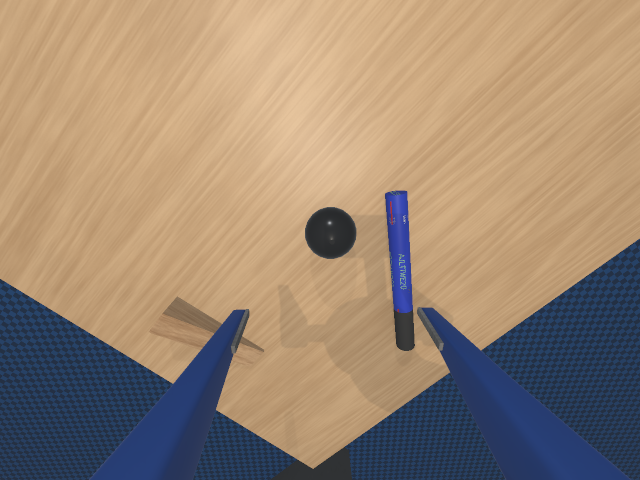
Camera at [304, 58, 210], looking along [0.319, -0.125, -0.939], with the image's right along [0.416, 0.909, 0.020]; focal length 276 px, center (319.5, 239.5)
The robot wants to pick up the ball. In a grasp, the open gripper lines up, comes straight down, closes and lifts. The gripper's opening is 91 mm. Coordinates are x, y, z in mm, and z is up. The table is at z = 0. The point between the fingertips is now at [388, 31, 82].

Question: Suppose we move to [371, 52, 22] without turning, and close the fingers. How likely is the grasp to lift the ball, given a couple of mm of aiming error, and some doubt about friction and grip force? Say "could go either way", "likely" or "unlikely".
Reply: likely

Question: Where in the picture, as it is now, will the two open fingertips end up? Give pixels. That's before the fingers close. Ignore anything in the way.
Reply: [281, 234] and [407, 233]

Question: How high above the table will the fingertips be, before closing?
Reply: 22 mm

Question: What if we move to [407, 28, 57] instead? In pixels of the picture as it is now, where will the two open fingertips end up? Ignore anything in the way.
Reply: [268, 313] and [407, 312]

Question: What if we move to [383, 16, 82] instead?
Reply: [220, 315] and [388, 313]

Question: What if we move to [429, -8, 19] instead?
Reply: [249, 322] and [359, 321]

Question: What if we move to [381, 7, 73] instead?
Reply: [210, 307] and [367, 305]
